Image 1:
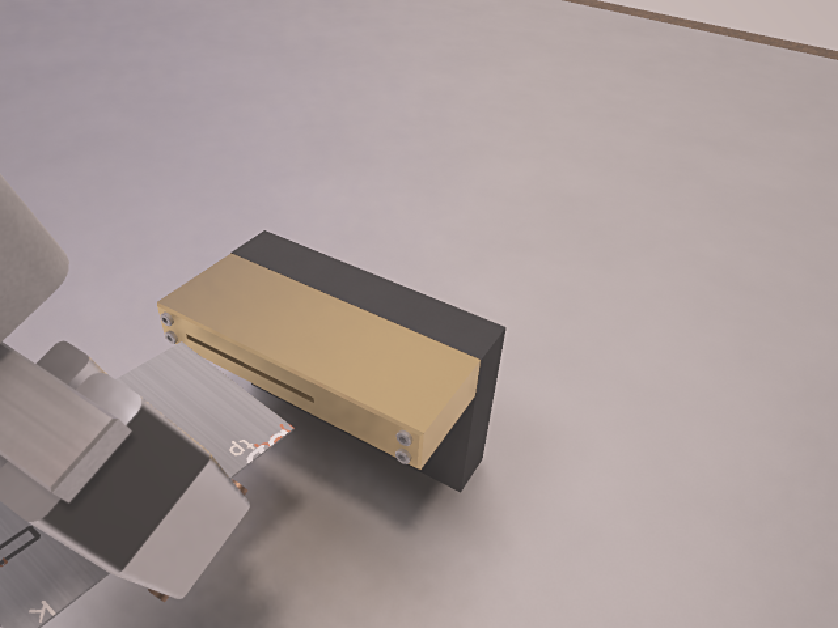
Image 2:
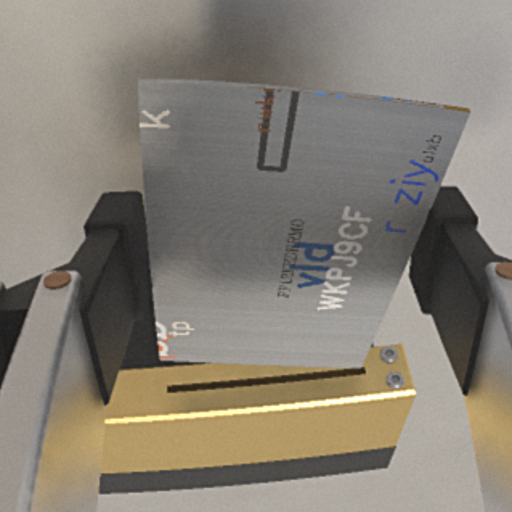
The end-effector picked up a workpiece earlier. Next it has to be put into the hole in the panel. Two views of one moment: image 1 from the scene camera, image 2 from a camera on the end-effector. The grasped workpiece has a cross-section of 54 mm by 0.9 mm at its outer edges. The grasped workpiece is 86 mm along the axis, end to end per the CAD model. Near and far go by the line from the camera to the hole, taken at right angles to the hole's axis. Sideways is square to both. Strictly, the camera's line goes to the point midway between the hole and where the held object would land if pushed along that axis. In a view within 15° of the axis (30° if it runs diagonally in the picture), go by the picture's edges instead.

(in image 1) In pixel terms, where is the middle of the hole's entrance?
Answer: (247, 366)
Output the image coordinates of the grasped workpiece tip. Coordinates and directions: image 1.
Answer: (235, 383)
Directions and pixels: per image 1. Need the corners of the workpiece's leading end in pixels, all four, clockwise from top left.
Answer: (184, 343), (291, 425), (291, 427), (184, 345)
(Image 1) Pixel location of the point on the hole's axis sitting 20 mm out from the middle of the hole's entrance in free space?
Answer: (203, 404)
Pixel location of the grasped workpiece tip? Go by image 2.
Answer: (261, 364)
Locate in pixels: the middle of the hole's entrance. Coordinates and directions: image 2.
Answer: (266, 380)
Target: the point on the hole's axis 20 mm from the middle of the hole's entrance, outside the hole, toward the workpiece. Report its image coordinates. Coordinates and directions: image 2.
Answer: (264, 341)
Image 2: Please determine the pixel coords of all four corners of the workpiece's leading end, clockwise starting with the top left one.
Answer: (165, 358), (355, 365), (355, 368), (165, 360)
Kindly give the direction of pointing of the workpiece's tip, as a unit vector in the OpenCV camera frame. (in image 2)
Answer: [-0.14, 0.60, 0.79]
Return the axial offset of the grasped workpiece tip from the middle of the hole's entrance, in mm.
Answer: 7
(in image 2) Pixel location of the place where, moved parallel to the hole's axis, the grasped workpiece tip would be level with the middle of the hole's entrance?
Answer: (262, 376)
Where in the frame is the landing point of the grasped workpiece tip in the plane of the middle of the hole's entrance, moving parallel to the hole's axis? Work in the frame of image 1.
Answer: (250, 370)
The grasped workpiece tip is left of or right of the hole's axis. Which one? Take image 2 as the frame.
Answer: Left
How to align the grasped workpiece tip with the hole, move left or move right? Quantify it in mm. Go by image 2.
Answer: 1 mm right
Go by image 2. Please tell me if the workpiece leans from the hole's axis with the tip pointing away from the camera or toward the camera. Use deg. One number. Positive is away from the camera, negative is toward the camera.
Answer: +2
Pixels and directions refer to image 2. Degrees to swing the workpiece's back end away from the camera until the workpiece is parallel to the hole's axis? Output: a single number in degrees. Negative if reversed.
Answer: +2
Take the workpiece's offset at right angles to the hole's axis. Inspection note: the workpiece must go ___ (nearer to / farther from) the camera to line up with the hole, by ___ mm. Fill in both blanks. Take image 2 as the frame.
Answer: Nearer to, 1 mm
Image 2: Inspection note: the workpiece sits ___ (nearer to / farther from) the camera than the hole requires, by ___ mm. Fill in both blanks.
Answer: Farther from, 1 mm
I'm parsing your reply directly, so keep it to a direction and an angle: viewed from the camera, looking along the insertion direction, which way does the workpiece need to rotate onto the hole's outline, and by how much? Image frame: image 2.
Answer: counterclockwise 5°
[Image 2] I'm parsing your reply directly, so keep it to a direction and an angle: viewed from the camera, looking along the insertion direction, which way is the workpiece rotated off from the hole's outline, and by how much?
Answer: clockwise 5°
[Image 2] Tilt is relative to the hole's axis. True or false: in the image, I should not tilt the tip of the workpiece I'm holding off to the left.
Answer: True
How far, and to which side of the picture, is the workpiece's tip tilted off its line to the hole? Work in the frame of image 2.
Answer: 7° to the left
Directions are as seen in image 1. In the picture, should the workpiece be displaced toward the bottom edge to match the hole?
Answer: No
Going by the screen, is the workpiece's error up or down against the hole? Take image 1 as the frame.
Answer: The error is down on the screen.
